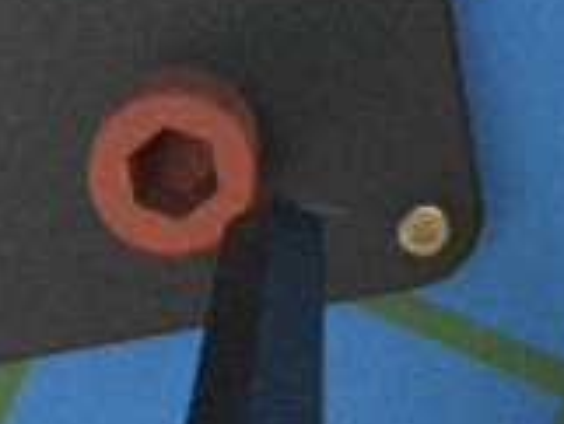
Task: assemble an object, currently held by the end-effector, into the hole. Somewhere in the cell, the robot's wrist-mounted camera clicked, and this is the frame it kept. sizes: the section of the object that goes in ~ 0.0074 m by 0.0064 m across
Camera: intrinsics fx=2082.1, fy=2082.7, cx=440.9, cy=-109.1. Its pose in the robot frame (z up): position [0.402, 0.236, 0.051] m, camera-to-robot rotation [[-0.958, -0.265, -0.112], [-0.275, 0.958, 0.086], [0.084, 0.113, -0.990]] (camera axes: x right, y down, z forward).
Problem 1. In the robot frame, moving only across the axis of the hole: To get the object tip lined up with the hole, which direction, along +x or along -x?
+x
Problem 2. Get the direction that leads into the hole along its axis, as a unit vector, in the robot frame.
[0.00, 0.00, -1.00]
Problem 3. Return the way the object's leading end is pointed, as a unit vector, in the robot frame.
[-0.04, 0.01, -1.00]
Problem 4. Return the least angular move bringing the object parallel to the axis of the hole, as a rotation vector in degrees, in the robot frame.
[0, -2, 0]
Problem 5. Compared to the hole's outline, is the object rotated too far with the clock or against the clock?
with
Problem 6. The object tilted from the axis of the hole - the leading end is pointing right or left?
Right
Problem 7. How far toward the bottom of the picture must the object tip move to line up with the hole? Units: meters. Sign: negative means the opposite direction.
0.003
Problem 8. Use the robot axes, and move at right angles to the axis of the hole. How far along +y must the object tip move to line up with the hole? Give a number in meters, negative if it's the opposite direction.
0.005
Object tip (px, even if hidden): (275, 246)
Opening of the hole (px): (173, 173)
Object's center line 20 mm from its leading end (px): (266, 340)
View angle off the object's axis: 15°
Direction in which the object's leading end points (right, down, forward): [-0.05, -0.10, 0.99]
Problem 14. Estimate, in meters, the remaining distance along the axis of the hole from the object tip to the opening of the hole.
Can't tell exactly when looking along the axis: about 0.026 to 0.044 m. A side view would settle it.
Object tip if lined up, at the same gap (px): (152, 289)
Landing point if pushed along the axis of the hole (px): (273, 138)
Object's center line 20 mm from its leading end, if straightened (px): (277, 346)
